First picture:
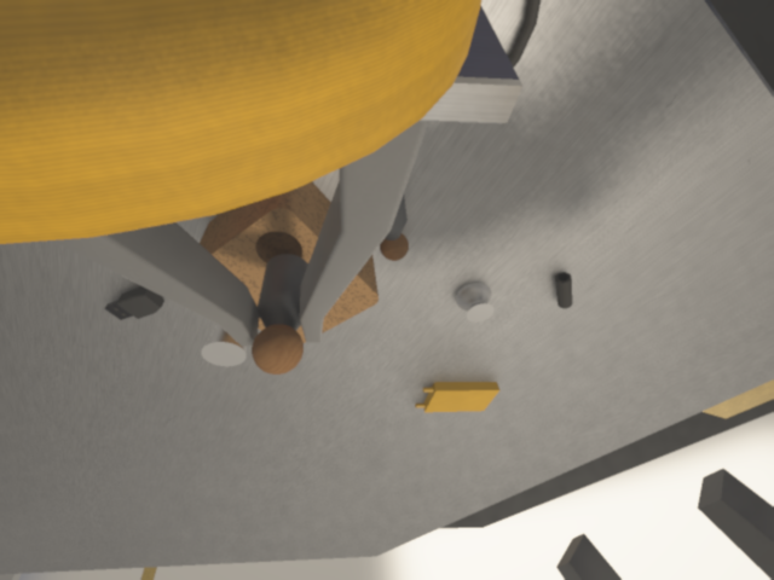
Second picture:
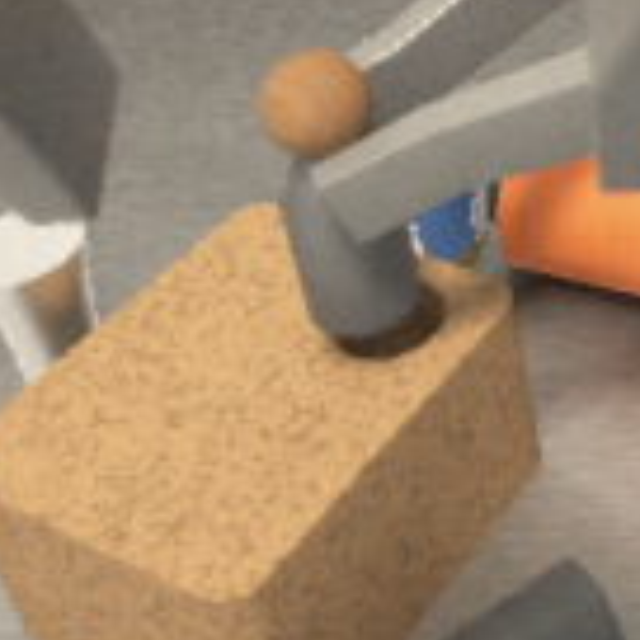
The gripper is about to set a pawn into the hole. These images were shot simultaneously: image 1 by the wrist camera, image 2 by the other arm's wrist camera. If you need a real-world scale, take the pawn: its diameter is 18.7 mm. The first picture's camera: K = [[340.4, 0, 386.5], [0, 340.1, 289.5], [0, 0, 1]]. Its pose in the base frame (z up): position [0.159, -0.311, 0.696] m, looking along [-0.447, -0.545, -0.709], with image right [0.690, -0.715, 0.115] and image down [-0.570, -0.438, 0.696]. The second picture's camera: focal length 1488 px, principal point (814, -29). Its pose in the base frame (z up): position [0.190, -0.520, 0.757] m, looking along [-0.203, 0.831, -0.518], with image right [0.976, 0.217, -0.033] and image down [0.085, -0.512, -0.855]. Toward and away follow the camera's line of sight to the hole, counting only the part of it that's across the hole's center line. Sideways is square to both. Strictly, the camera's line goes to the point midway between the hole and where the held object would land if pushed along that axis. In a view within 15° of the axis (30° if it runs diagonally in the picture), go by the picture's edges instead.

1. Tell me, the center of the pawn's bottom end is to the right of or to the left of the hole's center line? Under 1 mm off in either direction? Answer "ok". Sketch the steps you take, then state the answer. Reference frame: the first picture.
Leading end at (288, 270), hole at (279, 250)
Gap along the axis ≈ 10.0 mm
Pushed straight in, it lands at (290, 255)
Its miss has a component of 12.3 px to the right
Scale that way ≈ 2.39 px/mm
Offset = 12.3 / 2.39 = 5.1 mm
So: right
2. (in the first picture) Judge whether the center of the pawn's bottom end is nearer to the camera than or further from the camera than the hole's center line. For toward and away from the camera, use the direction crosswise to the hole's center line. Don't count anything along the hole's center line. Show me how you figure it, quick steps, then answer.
The first picture: leading end at (288, 270), hole at (279, 250)
The second picture: leading end at (366, 298), hole at (390, 318)
Let g be the gap along the axis, d the offset away from the first picture's camera, and s the offset to the right in the first picture
s ≈ 5.2 mm
In the first picture it looks 7.8 mm out along the axis: 0.62 g + 0.78 d - 0.02 s = 7.8
In the second picture it looks -3.0 mm across the axis (right is positive): -0.99 d - 0.17 s = -3.0
Solving: g = 10.1 mm, d = 2.1 mm
So: further
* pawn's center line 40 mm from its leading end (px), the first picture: (278, 348)
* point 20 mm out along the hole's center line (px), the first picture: (273, 281)
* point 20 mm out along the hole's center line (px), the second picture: (369, 231)
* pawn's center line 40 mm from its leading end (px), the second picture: (317, 106)
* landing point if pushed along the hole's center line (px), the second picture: (377, 342)
